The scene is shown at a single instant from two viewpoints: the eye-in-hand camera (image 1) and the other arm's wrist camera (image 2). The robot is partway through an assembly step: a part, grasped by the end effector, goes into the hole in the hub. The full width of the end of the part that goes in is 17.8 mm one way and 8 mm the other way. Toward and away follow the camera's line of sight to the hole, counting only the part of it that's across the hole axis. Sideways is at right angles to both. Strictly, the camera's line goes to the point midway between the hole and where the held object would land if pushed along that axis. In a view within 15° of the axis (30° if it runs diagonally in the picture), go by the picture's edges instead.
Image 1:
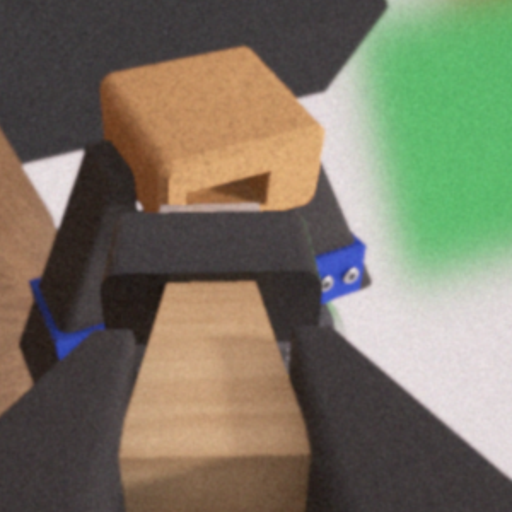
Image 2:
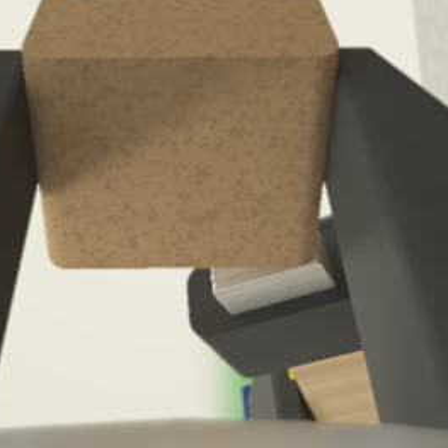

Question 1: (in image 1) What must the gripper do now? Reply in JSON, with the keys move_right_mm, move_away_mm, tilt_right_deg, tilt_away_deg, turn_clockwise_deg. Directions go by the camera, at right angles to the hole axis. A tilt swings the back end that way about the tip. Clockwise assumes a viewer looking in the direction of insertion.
{"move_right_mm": 5.2, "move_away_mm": 8.0, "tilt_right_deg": 14, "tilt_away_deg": 26, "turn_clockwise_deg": 0}
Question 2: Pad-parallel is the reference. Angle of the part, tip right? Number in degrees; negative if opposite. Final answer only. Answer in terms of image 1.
0.0
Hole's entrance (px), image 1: (227, 200)
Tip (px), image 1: (210, 222)
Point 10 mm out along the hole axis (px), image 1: (250, 231)
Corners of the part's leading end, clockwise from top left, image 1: (163, 204), (256, 203), (255, 240), (165, 242)
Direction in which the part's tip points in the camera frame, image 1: [-0.01, -0.58, 0.81]
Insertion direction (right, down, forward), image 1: [-0.43, -0.71, 0.57]
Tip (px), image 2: (261, 254)
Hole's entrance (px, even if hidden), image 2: (209, 230)
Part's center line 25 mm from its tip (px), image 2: (308, 317)
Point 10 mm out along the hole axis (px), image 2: (208, 280)
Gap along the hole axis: 9.3 mm
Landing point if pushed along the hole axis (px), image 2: (264, 208)
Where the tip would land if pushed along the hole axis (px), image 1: (189, 192)
